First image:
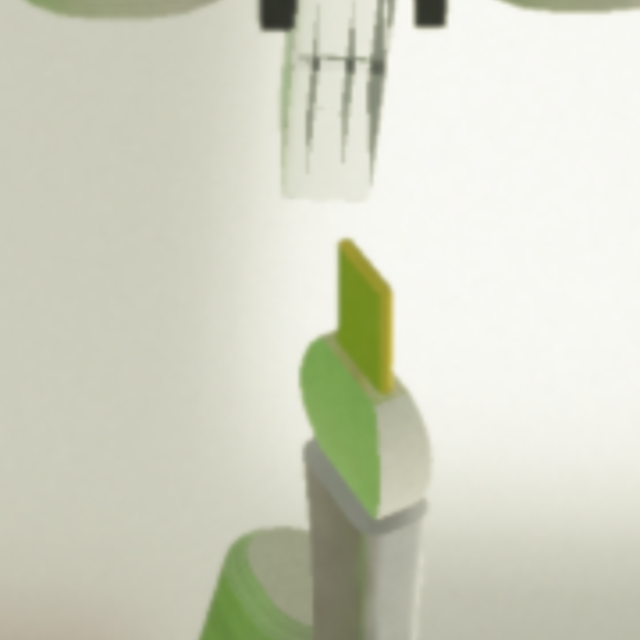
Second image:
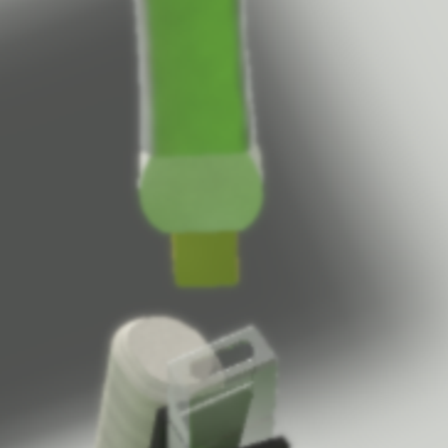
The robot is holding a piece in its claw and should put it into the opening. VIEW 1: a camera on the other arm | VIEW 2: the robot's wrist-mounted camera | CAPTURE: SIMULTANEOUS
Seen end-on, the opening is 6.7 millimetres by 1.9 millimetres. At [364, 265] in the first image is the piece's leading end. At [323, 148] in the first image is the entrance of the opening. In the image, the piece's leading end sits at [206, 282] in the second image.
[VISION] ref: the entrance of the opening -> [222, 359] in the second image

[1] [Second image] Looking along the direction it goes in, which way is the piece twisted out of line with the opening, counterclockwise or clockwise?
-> It's twisted 27° clockwise out of line.
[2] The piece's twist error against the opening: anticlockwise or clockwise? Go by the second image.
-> The twist error is clockwise.
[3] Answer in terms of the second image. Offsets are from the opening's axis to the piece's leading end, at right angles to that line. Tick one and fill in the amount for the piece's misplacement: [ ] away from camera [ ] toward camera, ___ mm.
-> Away from camera, 2.7 mm
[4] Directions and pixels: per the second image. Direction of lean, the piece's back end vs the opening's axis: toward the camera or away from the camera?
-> Away
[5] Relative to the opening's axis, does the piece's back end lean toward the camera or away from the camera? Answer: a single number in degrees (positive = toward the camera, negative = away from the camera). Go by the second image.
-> -5
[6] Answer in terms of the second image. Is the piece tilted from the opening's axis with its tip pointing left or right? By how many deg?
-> 3 degrees right
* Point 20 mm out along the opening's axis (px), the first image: [295, 404]
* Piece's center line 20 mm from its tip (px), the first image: [364, 499]
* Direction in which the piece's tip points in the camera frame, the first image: [-0.02, -0.69, -0.73]
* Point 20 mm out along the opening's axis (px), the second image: [225, 221]
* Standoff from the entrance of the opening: 8.3 mm
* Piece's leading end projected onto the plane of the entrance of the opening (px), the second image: [206, 336]
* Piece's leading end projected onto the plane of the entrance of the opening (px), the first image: [379, 152]
